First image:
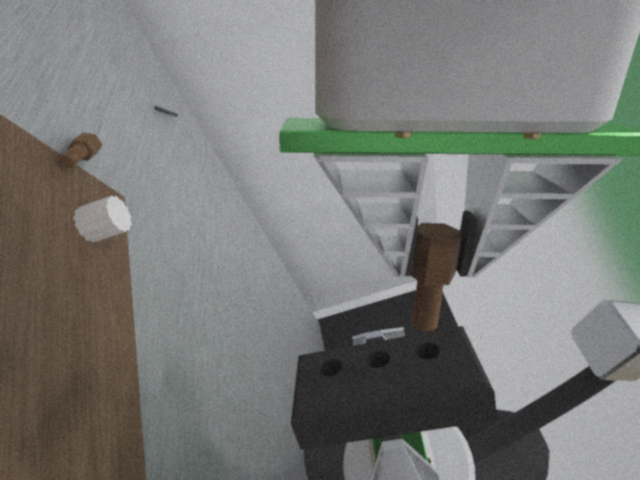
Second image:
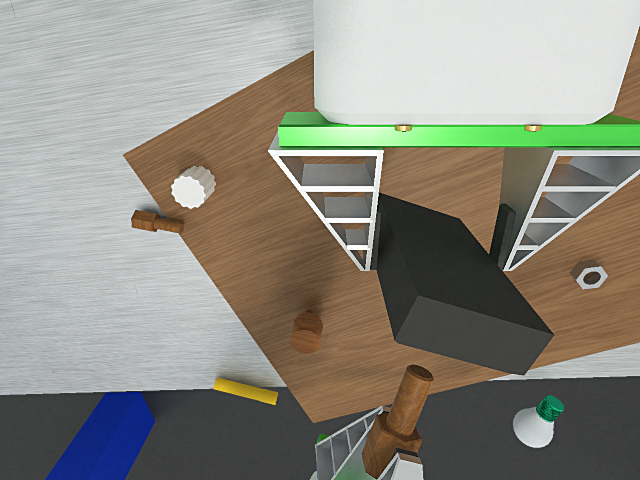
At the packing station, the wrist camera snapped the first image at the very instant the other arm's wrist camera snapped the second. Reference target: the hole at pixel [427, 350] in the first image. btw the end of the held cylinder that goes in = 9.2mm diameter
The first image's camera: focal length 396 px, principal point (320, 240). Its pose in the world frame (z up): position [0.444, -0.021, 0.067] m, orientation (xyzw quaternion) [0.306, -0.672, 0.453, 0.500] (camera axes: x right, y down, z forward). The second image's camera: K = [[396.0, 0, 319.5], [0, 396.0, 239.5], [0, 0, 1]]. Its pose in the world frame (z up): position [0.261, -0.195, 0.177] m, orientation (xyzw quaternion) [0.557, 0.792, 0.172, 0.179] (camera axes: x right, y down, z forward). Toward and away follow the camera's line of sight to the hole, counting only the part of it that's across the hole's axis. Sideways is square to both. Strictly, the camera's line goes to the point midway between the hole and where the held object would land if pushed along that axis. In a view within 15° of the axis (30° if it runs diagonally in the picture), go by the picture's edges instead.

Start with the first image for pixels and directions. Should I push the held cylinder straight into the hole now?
No. Swing the held cylinder's rear end 15 degrees left, pivoting on its leading end. Shift the held cylinder 1 mm left and 9 mm farther from the camera. Then guide it straight in.
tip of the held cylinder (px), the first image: (424, 324)
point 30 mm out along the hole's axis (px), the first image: (416, 290)
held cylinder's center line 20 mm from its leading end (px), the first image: (430, 277)
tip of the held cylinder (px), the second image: (420, 371)
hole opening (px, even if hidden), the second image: (423, 316)
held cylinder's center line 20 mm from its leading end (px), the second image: (400, 423)
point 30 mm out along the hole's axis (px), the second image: (385, 386)
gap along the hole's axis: 20 mm
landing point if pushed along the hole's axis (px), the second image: (449, 323)
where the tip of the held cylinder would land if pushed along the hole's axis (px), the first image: (431, 366)
